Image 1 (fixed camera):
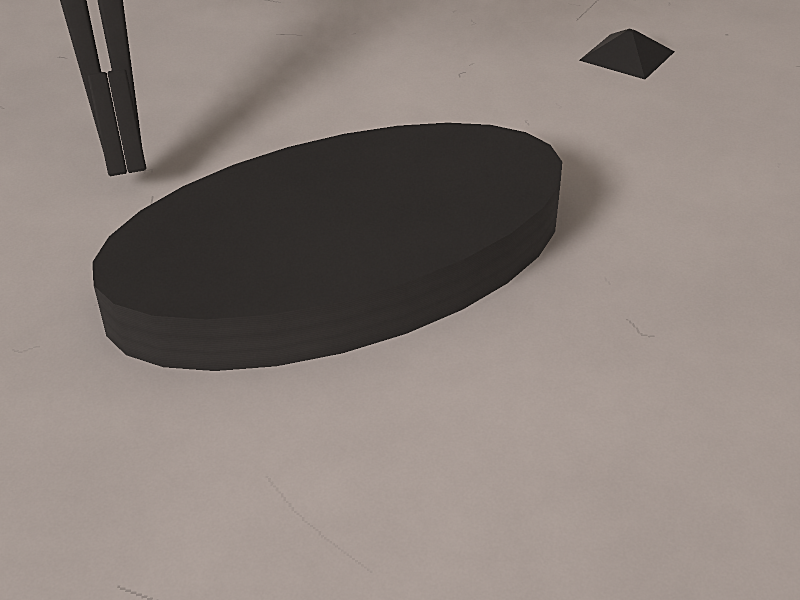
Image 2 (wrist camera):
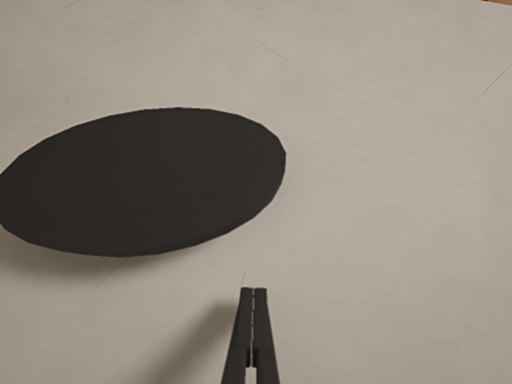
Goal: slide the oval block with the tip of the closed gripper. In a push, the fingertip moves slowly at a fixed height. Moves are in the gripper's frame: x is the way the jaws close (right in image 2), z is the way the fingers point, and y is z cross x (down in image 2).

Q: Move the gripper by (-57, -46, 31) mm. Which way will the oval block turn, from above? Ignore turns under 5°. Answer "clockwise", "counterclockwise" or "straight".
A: straight

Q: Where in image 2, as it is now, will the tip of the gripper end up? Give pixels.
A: (157, 186)

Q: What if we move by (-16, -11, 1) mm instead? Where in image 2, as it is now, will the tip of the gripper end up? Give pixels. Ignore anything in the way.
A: (221, 273)

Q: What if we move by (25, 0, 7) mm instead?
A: (301, 288)
